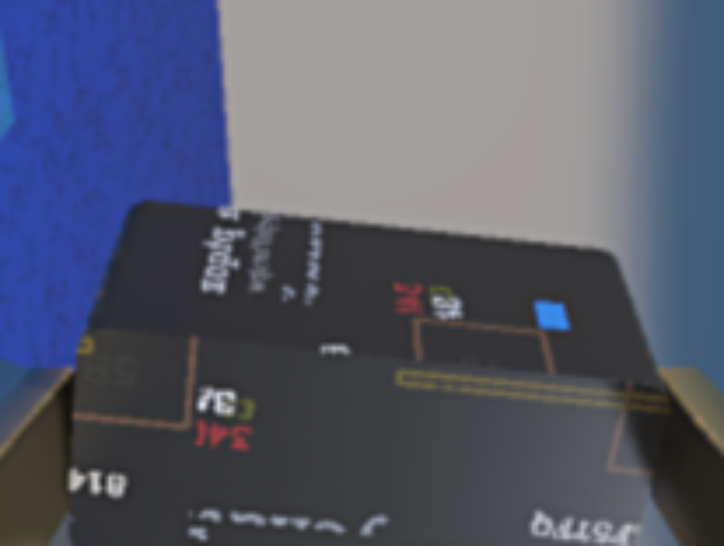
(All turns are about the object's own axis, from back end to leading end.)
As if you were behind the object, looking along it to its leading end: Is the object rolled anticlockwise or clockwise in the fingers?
clockwise
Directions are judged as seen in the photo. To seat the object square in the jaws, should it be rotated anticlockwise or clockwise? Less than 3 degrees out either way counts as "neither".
anticlockwise
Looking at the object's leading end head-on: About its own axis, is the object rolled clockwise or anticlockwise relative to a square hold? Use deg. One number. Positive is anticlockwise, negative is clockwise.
+7.0
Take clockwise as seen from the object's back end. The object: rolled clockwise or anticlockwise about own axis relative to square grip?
clockwise
